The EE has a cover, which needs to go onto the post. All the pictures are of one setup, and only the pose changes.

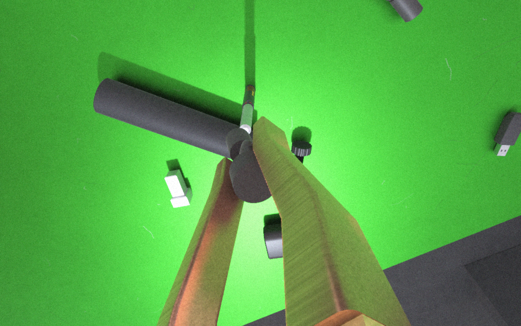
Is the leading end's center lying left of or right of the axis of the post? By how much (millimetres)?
Left, 3.6 mm
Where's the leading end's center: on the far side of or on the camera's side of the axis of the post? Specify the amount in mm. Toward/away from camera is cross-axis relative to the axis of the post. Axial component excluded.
Far side, 1.6 mm
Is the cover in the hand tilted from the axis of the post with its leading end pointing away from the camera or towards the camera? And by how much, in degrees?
Away, 6°
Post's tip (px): (245, 130)
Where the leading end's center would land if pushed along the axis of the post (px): (239, 132)

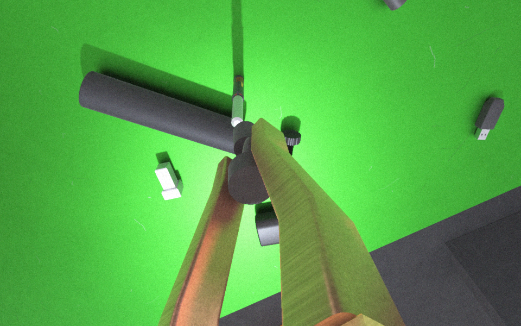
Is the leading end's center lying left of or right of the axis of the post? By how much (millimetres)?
Right, 5.3 mm
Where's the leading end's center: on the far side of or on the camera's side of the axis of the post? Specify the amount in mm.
Camera's side, 0.7 mm
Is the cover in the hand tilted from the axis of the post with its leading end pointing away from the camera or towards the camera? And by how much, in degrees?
Away, 1°
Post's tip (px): (237, 123)
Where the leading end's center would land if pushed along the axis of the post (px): (245, 122)

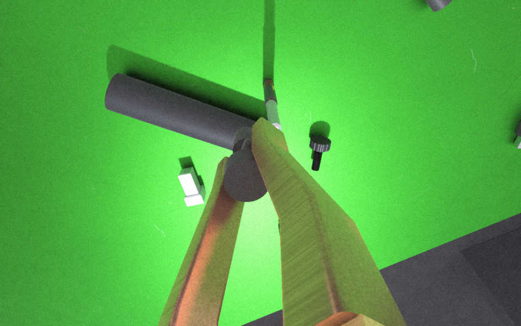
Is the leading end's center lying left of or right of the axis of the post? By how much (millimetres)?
Left, 17.6 mm
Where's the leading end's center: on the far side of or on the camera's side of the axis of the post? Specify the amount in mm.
Far side, 4.1 mm
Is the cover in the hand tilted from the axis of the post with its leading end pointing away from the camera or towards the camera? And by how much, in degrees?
Away, 6°
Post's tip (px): (275, 129)
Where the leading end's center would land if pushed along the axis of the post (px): (246, 137)

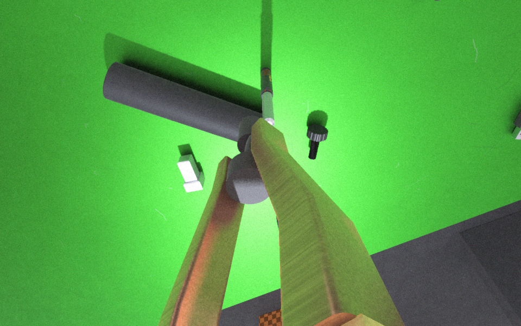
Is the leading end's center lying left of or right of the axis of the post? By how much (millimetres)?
Left, 10.1 mm
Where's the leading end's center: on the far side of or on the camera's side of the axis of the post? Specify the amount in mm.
Camera's side, 1.5 mm
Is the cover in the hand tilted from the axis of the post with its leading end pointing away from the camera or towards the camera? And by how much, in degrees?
0°
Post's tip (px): (268, 124)
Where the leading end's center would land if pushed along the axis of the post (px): (251, 122)

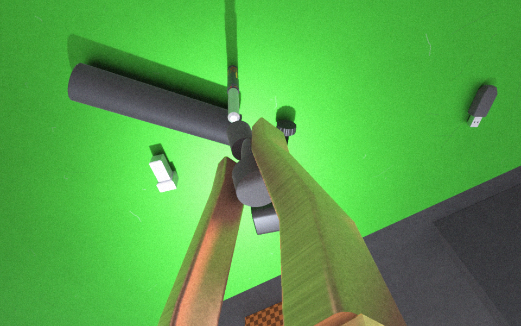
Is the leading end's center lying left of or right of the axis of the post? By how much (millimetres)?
Right, 2.7 mm
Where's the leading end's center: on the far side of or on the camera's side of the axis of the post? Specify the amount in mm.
Far side, 2.0 mm
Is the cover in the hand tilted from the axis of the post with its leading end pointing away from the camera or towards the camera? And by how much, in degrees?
Away, 1°
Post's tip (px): (233, 118)
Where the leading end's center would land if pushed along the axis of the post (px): (238, 121)

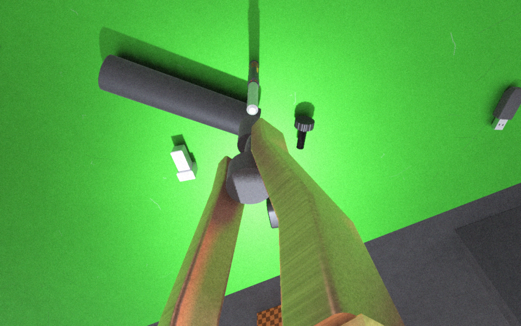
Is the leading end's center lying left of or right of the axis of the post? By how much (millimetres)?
0.0 mm
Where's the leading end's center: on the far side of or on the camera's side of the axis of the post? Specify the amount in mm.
0.0 mm
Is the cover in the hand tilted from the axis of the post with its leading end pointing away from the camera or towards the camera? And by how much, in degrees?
0°
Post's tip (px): (252, 110)
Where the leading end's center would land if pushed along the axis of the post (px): (252, 110)

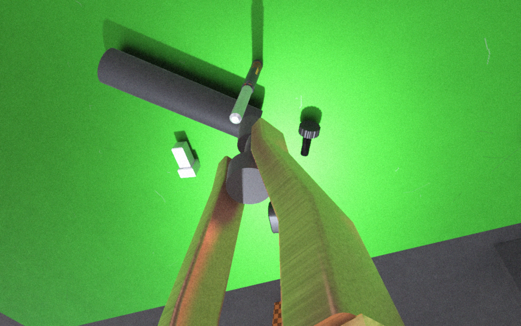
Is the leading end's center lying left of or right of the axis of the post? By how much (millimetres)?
Right, 10.7 mm
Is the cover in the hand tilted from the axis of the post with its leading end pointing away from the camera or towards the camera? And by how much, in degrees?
Away, 5°
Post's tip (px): (235, 119)
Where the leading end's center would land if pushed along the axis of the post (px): (252, 123)

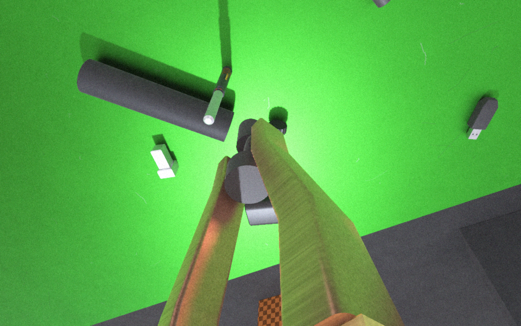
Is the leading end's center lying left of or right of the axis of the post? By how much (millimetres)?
Right, 27.3 mm
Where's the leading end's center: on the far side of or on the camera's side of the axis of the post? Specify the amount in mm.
Camera's side, 17.8 mm
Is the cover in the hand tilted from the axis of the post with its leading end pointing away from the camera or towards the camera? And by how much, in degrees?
Away, 6°
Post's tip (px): (208, 121)
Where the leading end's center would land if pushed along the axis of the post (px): (253, 109)
